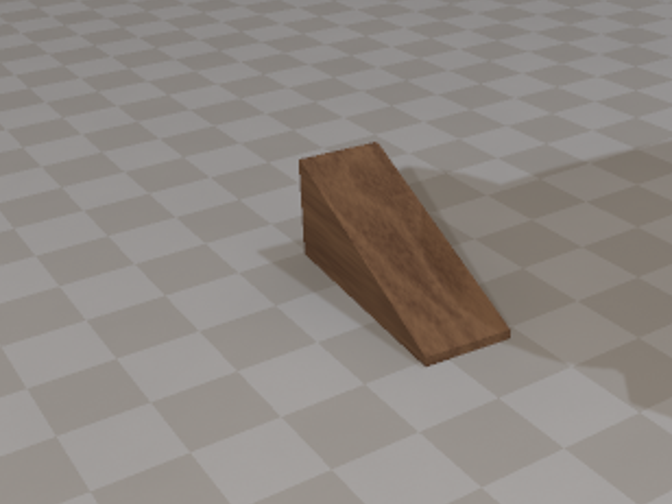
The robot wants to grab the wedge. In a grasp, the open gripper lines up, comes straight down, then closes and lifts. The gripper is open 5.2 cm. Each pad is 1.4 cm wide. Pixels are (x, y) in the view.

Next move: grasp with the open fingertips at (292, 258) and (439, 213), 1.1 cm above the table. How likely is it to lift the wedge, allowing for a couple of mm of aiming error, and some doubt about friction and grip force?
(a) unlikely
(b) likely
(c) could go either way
b
